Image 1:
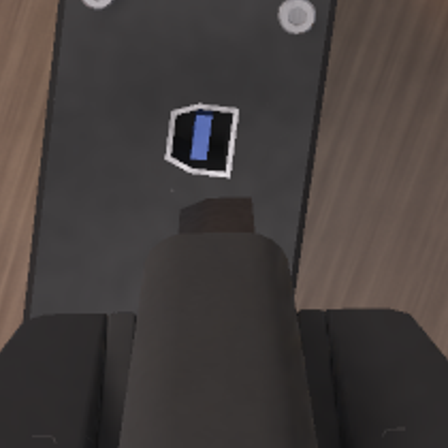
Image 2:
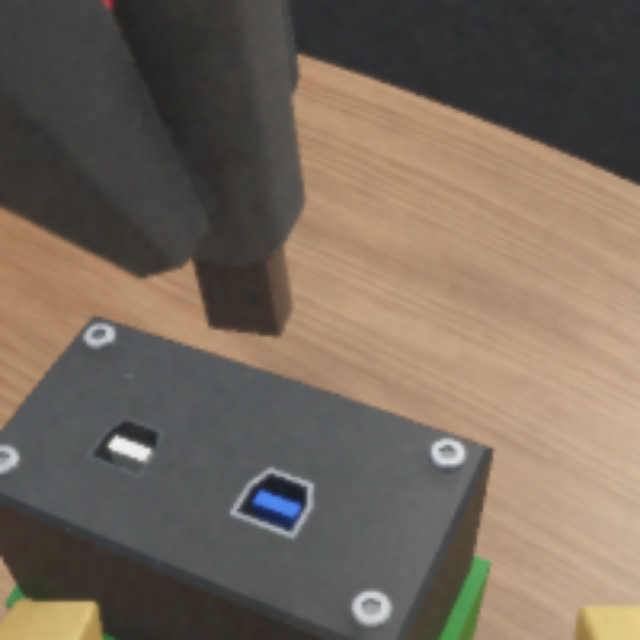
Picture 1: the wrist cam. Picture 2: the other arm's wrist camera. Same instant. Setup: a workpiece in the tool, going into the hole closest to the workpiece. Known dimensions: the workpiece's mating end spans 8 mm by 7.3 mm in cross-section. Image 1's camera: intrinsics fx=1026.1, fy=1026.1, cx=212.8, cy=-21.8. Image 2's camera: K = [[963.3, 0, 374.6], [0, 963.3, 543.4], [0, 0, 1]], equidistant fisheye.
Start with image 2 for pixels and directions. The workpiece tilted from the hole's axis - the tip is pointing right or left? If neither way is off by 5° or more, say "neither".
neither
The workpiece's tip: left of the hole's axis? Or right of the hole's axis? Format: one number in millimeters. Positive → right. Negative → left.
0.2
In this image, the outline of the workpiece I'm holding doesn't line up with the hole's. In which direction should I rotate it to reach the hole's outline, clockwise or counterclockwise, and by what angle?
Clockwise, 8°.
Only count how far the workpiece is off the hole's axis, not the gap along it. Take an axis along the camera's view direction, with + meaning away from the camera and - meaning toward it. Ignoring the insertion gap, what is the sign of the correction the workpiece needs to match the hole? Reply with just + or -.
+
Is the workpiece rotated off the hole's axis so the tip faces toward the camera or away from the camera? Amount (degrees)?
toward, 2°
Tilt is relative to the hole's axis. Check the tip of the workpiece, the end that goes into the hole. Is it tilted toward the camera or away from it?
Toward the camera
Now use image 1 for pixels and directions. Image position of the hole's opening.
(201,139)
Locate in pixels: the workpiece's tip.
(216,233)
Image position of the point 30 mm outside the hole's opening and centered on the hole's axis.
(199,213)
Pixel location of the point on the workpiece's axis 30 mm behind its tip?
(217,411)
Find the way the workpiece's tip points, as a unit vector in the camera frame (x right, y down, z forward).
[0.00, -0.19, 0.98]
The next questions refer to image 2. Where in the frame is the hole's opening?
(276,500)
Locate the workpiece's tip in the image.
(255,311)
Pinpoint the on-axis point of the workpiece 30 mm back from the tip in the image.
(208,65)
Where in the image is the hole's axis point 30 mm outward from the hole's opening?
(258,353)
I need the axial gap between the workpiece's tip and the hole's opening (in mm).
38.9 mm
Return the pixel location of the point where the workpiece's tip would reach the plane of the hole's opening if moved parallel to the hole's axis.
(279,512)
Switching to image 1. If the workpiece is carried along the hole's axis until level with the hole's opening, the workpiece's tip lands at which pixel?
(214,131)
